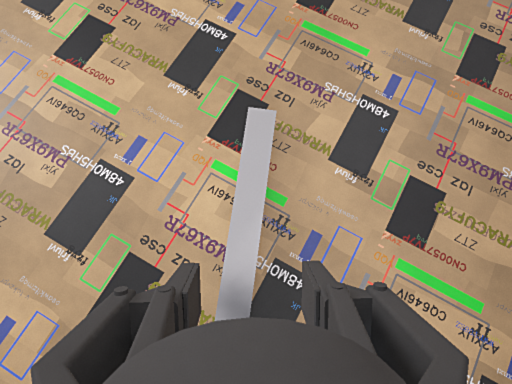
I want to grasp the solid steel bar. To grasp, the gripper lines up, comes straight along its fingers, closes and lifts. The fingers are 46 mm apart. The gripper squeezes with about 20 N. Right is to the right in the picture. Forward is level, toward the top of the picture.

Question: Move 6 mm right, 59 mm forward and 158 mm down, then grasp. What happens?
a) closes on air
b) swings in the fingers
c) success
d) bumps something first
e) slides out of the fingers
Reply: d

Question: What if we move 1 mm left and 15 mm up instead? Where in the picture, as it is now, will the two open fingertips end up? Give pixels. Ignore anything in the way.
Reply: (192, 287) and (304, 285)

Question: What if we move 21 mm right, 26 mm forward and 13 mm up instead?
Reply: (246, 225) and (350, 224)
